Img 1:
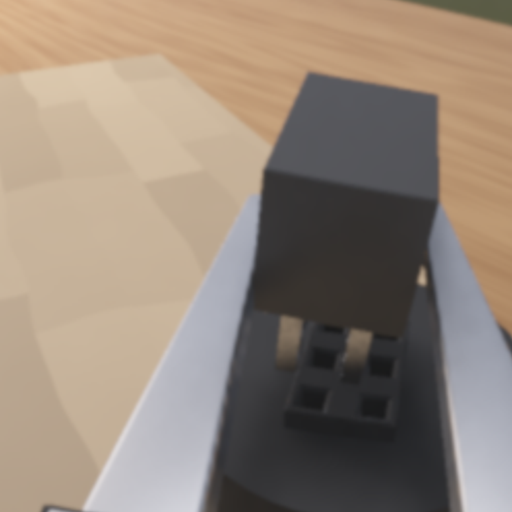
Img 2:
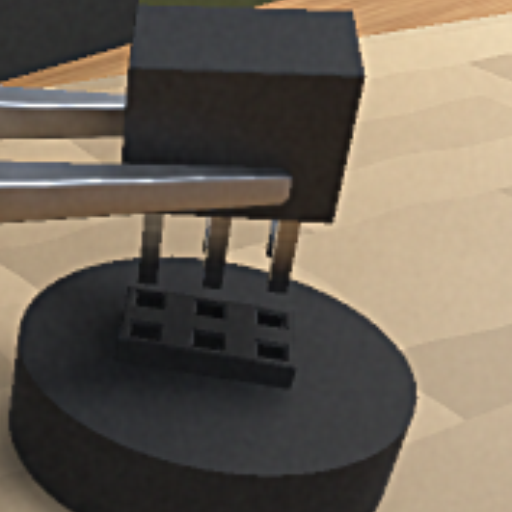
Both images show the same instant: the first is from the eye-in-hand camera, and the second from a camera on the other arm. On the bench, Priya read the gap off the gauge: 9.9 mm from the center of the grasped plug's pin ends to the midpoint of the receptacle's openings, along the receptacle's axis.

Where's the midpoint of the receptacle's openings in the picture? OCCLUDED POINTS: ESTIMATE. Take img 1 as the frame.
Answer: (352, 362)
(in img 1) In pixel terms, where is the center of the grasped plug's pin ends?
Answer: (327, 327)
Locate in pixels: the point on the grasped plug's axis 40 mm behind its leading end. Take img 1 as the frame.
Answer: (358, 155)
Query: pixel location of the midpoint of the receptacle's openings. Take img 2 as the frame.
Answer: (208, 323)
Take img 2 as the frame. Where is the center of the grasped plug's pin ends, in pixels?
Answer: (212, 265)
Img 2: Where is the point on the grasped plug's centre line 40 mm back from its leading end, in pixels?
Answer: (239, 68)
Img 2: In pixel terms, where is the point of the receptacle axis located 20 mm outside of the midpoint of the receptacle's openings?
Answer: (230, 231)
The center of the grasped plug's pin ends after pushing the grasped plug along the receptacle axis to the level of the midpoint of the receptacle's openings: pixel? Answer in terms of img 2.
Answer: (202, 309)
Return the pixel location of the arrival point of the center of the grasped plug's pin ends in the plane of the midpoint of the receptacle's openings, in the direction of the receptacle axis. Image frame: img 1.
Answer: (326, 363)
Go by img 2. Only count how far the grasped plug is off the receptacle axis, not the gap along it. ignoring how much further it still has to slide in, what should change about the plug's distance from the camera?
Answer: make it closer
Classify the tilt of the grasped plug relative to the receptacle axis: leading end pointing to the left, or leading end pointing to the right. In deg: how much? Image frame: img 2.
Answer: right, 4°
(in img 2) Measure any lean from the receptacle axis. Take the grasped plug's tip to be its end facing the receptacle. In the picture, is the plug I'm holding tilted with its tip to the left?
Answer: No
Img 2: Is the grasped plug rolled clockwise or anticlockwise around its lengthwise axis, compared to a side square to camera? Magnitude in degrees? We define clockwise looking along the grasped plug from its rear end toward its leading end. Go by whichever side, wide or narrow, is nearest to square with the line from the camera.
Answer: anticlockwise, 4°
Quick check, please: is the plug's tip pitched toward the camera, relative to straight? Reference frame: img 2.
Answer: No
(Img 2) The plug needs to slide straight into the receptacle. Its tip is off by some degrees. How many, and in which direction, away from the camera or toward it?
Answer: 7 degrees, away from the camera.
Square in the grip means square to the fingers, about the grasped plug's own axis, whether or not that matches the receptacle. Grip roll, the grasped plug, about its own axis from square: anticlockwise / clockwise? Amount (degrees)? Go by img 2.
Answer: clockwise, 6°
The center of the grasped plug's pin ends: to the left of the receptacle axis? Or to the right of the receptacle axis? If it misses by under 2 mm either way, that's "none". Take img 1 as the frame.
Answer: left
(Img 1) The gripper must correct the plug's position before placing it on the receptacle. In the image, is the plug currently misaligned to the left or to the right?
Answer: To the left
